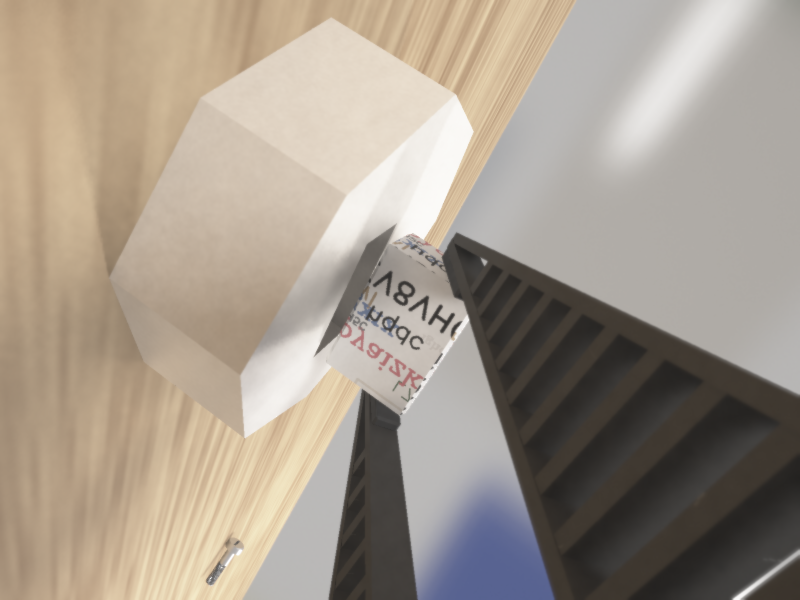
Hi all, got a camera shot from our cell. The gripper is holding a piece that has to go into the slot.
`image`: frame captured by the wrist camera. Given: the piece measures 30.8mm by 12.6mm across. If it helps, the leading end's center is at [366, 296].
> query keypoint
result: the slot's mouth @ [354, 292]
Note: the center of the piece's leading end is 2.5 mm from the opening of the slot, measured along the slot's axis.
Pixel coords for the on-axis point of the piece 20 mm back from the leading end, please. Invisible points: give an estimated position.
[444, 350]
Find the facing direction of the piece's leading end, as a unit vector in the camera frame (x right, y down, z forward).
[-0.82, -0.56, 0.13]
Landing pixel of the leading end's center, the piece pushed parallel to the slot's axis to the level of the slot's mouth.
[357, 289]
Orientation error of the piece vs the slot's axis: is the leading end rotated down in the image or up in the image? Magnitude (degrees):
0°
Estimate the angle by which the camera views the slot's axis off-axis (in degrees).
78°
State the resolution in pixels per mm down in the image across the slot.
4.8
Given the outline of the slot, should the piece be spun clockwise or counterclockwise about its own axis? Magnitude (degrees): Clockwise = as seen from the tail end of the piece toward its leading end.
Counterclockwise, 9°
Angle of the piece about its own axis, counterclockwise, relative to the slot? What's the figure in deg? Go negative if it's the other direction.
-9
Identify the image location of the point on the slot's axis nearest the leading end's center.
[363, 299]
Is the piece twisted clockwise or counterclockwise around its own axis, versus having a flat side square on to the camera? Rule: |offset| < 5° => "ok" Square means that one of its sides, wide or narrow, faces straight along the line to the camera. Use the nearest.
Counterclockwise
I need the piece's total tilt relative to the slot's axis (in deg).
0°
